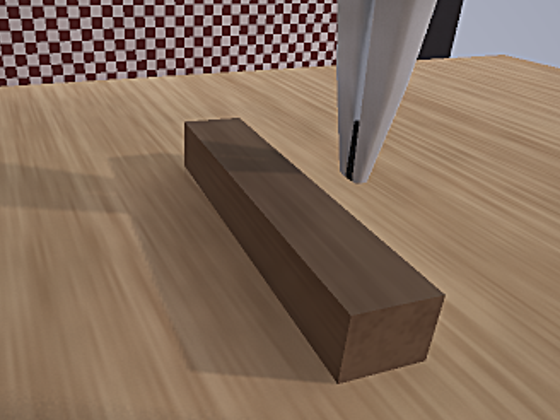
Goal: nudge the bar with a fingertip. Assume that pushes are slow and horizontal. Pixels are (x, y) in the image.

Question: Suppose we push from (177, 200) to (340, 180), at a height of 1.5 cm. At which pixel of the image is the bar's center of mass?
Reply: (273, 209)

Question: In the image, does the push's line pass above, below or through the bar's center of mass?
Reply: Above it

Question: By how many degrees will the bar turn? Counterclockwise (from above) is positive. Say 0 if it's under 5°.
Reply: -39
